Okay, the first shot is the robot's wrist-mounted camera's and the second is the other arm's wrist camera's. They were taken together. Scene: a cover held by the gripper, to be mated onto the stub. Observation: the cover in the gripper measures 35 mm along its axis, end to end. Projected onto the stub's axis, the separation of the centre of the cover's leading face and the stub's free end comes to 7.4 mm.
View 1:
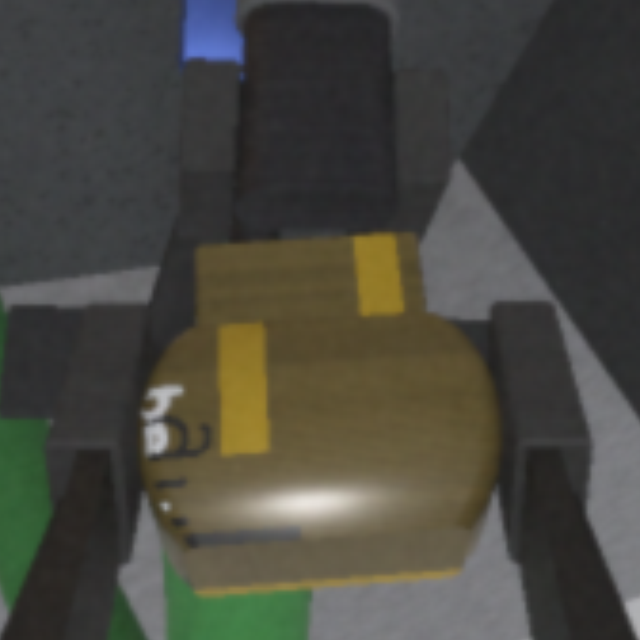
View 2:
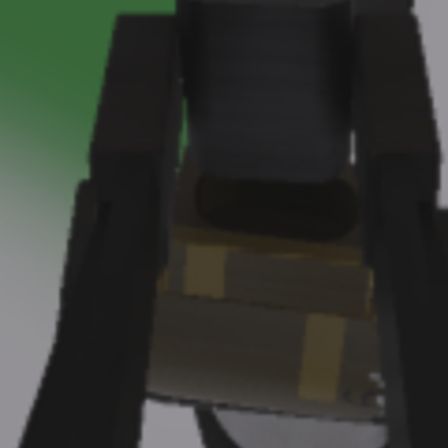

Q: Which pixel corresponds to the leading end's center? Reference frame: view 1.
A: [307, 270]

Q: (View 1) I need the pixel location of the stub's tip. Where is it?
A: [316, 210]

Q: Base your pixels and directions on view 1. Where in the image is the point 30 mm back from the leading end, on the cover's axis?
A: [324, 513]

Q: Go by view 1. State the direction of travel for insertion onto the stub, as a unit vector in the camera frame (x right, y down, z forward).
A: [-0.01, -0.79, 0.62]

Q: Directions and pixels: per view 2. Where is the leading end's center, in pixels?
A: [276, 200]

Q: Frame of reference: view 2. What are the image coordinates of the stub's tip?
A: [269, 149]

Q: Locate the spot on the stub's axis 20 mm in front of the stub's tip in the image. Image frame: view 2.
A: [272, 246]

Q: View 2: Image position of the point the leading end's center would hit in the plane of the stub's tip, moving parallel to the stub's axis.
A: [275, 162]

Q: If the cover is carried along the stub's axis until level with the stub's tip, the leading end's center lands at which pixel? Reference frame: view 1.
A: [308, 219]

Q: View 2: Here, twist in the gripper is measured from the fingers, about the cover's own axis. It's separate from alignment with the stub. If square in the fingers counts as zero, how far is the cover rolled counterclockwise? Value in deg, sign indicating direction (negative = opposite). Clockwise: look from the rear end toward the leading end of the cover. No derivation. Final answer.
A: 0

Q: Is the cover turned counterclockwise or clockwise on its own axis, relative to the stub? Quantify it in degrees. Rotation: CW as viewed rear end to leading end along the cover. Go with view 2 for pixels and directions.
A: counterclockwise, 1°

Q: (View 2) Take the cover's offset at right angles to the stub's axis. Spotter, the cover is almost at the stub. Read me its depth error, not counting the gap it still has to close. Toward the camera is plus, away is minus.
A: +2 mm

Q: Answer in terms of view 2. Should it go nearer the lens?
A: No

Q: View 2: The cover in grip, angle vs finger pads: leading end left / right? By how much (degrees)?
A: right, 4°

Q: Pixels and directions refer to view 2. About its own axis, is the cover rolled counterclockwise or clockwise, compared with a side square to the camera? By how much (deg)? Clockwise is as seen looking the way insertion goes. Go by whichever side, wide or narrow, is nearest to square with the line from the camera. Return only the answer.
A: counterclockwise, 2°

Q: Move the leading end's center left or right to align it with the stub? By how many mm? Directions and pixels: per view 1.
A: right, 1 mm

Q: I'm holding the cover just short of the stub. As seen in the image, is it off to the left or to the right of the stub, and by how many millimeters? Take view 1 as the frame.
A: To the left, 1 mm
